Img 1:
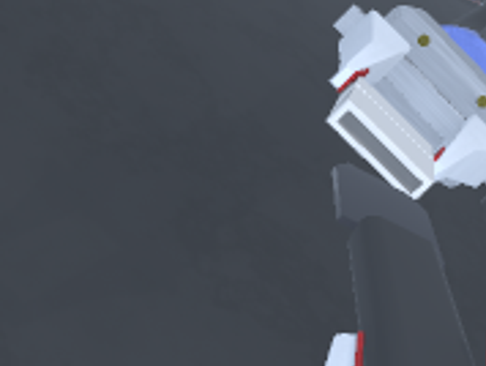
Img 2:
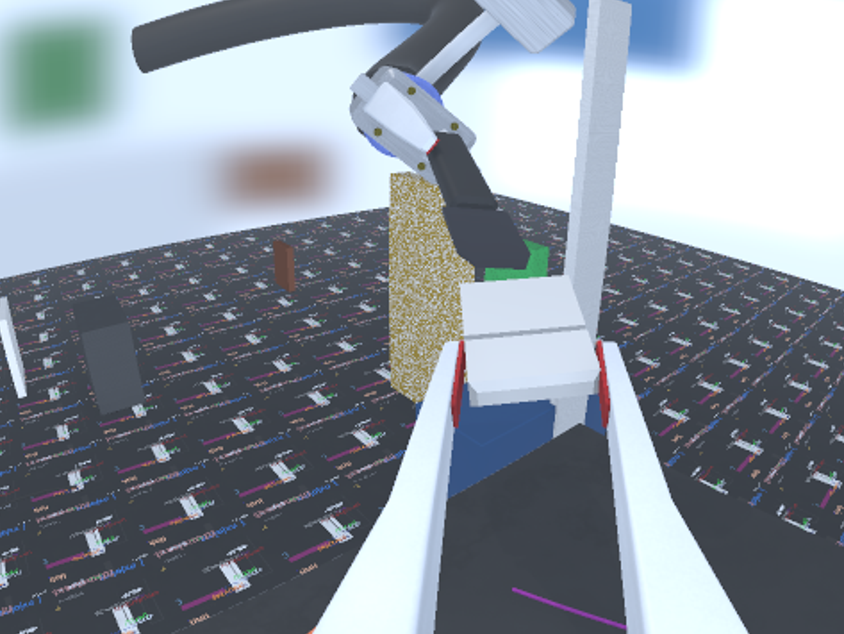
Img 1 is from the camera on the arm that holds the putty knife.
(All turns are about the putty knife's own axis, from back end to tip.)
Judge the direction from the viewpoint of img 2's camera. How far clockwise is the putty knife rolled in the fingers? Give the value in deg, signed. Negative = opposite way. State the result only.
-31
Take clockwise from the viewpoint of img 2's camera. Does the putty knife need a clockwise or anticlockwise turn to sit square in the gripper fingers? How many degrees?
Clockwise, 31°
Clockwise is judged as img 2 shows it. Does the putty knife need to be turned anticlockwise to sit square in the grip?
No
